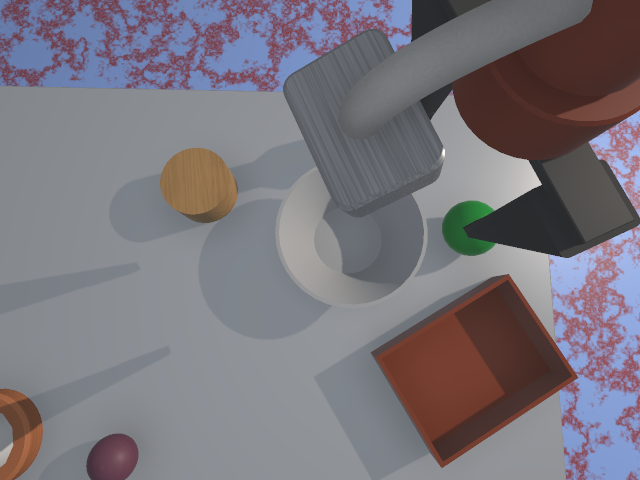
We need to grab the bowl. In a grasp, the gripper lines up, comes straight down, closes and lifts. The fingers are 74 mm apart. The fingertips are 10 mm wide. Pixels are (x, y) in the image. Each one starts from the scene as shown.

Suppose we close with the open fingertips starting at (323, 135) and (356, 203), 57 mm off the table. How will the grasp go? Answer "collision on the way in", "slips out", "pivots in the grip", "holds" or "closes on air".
closes on air

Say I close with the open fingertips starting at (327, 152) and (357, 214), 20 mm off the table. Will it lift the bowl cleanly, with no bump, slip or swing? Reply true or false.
false
